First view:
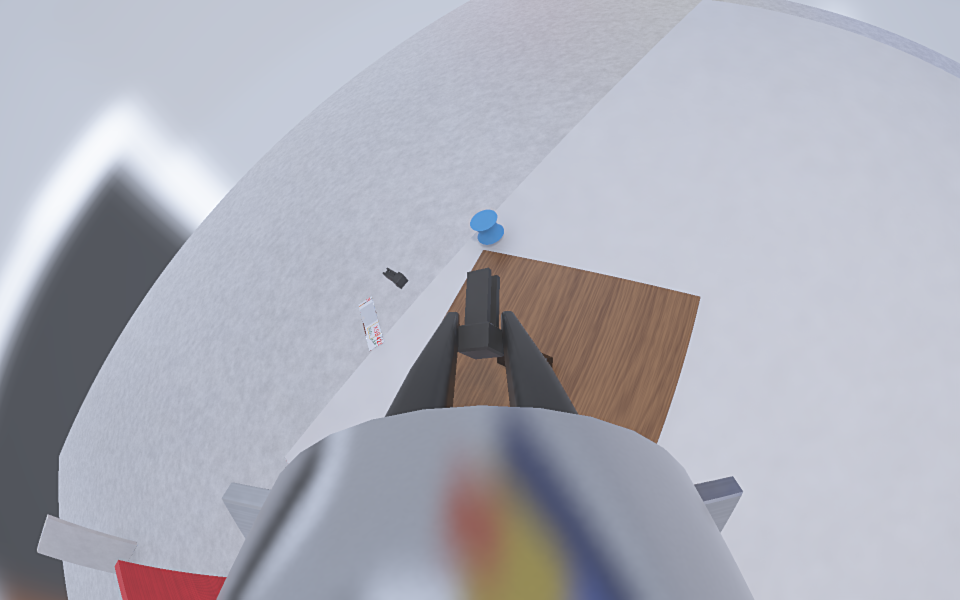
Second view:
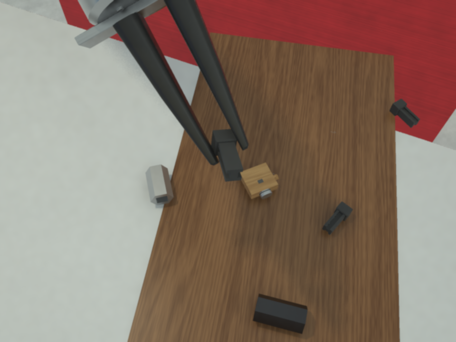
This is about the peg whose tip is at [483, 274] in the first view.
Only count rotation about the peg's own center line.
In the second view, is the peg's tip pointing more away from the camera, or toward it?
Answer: toward

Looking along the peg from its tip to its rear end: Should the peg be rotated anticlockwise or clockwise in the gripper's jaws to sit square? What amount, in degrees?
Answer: anticlockwise, 29 degrees

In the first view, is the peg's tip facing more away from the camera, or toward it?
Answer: away

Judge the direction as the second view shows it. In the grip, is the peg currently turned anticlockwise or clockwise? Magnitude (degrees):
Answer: clockwise, 29 degrees

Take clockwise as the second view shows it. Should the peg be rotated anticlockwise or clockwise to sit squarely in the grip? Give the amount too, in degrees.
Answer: anticlockwise, 29 degrees

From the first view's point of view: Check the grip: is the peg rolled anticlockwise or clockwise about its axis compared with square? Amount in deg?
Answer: anticlockwise, 29 degrees
